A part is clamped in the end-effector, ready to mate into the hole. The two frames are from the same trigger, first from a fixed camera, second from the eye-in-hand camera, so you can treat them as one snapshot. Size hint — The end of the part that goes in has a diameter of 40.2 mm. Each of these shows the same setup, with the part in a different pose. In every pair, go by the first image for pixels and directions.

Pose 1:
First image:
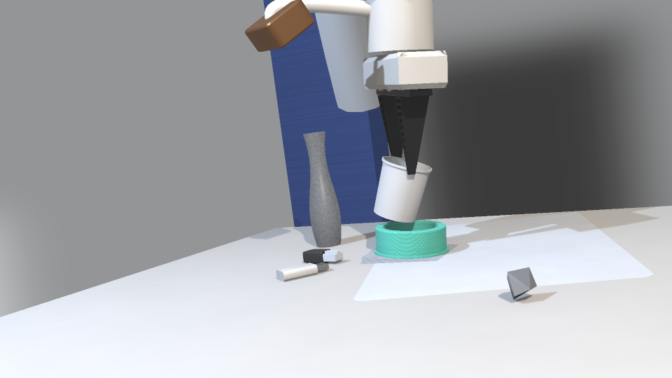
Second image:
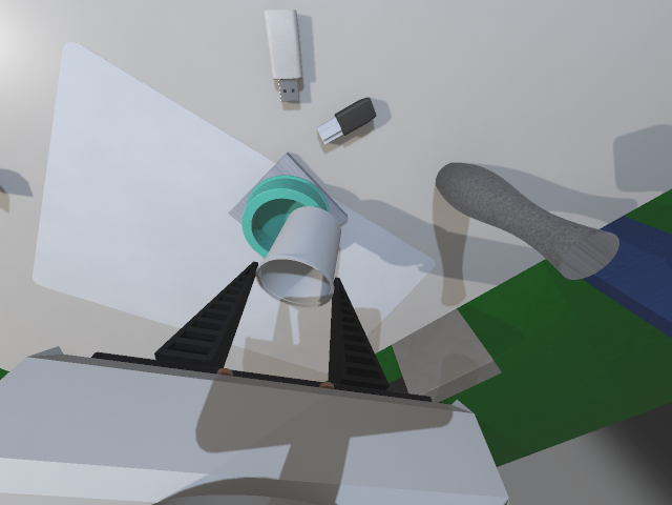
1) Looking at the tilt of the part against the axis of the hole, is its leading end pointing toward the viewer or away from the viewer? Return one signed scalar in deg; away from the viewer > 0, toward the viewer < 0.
5
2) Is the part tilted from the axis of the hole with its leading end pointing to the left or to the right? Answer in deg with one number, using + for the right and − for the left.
-15
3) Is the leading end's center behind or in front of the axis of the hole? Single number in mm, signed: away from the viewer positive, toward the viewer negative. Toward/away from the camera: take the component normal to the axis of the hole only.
17.0
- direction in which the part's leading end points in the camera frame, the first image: [-0.21, 0.95, 0.23]
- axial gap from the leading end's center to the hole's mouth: 7.5 mm

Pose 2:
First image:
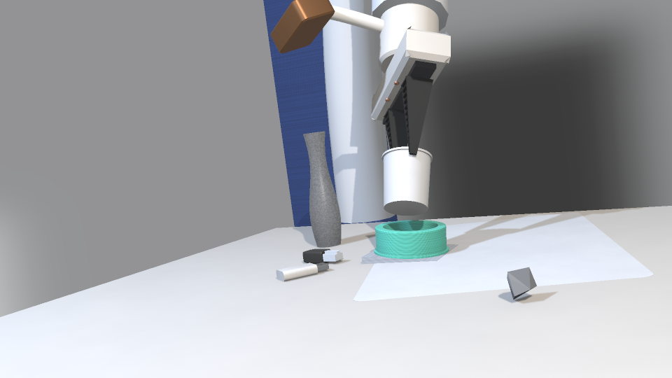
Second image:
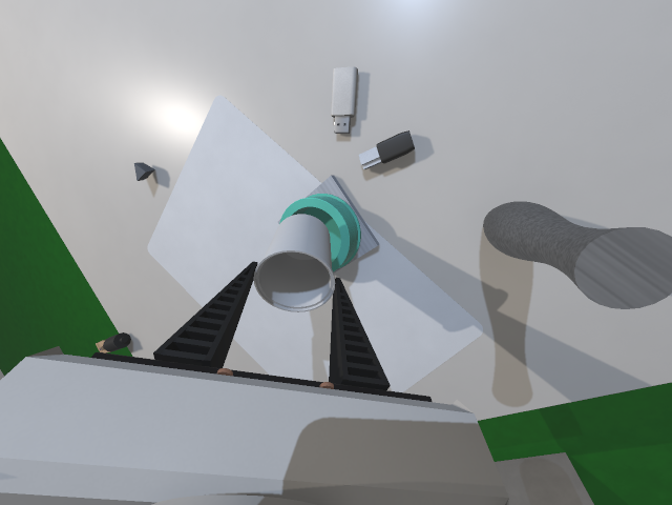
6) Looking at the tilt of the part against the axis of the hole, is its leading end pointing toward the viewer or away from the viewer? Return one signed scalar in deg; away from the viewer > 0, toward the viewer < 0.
-29
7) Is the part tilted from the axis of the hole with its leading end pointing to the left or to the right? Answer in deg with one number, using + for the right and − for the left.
-3
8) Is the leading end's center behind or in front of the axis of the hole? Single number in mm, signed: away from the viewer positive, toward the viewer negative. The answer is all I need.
-0.8
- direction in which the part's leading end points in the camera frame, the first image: [-0.06, 0.93, -0.37]
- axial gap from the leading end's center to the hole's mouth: 16.4 mm
